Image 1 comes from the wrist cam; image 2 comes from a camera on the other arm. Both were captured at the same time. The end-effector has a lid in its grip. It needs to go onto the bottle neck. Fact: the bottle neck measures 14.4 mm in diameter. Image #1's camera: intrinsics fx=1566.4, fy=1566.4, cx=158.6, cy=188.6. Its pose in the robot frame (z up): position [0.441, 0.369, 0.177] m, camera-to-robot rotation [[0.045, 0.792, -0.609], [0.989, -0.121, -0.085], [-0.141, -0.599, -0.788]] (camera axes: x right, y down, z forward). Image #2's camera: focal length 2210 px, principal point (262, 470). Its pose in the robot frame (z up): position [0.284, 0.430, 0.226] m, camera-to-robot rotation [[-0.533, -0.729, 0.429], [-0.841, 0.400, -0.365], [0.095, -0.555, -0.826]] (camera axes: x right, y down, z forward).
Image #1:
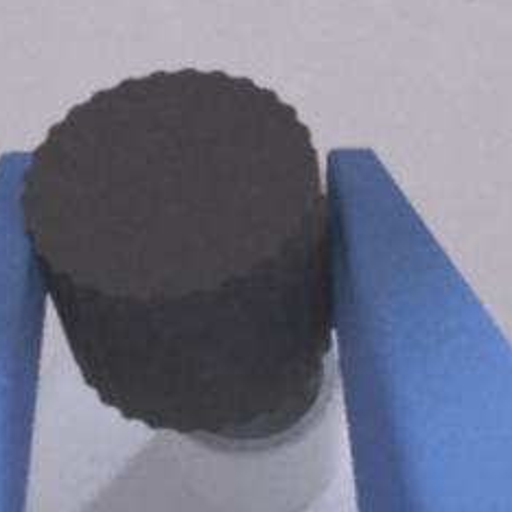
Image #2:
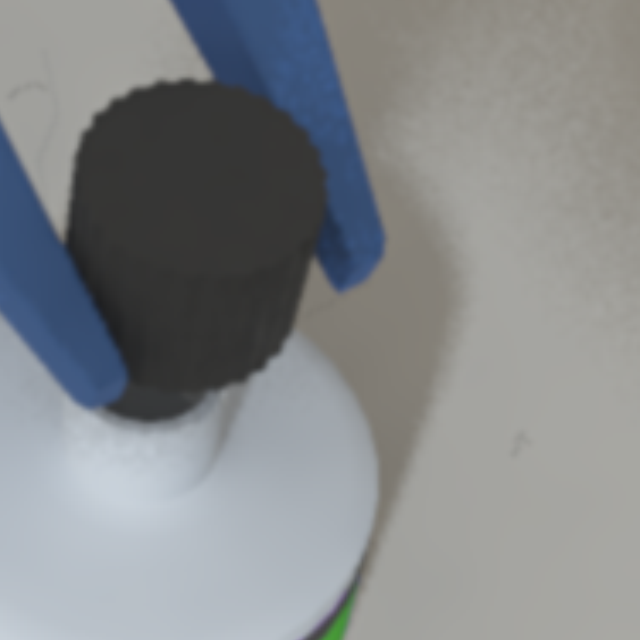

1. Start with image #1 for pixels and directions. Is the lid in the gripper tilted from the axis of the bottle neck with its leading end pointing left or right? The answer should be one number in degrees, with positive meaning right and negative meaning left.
1
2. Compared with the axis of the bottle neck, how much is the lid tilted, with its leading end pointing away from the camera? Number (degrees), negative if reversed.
-3
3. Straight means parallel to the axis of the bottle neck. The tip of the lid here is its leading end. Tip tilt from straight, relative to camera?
3° toward the camera.
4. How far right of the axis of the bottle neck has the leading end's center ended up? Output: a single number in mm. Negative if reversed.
-2.5
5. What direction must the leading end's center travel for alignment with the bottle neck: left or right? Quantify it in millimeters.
Right, 2.5 mm
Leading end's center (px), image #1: (203, 316)
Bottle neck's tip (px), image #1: (248, 372)
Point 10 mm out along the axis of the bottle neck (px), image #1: (235, 303)
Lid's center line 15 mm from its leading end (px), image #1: (169, 187)
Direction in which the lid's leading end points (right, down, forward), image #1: [0.17, 0.64, 0.75]
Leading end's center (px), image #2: (178, 295)
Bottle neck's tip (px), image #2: (147, 367)
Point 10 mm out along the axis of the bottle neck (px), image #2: (153, 296)
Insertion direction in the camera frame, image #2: [-0.09, 0.56, 0.83]
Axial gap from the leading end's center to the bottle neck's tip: 8.7 mm
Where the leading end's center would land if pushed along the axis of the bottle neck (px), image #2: (172, 357)
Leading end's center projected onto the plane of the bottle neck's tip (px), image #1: (216, 375)
